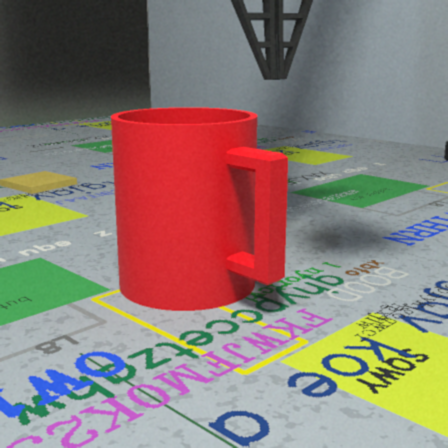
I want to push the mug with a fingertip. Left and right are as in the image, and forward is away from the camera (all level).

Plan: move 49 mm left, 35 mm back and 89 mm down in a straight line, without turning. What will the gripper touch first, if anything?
The mug
